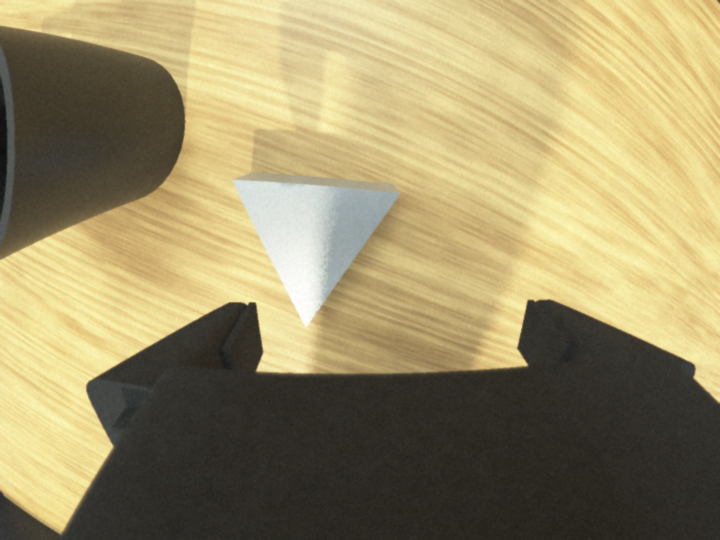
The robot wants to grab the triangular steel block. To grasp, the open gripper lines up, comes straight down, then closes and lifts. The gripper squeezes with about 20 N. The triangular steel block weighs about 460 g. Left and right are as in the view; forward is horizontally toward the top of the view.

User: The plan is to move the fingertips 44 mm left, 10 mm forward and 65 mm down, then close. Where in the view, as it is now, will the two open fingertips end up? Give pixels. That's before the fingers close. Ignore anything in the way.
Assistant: (203, 234) and (370, 231)

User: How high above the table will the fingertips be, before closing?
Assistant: 16 mm

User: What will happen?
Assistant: A finger hits the triangular steel block on the way in.
